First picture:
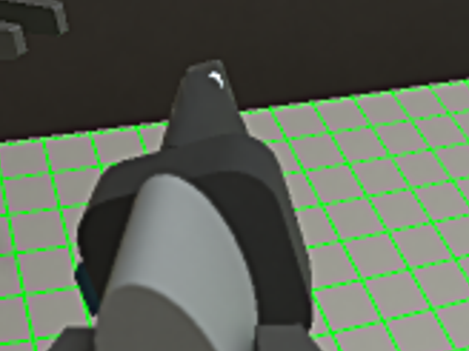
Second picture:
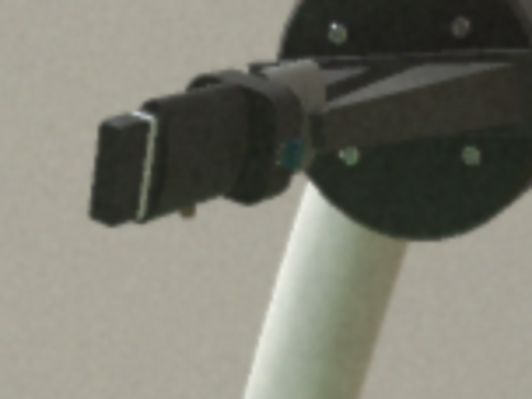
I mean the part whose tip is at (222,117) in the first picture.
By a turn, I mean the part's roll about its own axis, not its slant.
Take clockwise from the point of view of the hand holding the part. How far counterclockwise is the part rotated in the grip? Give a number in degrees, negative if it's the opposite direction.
+18

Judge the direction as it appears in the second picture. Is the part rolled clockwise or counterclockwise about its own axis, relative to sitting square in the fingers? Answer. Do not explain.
Clockwise

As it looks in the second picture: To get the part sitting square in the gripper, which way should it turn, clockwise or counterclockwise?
Counterclockwise

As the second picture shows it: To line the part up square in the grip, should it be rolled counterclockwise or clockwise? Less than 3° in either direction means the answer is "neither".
Counterclockwise
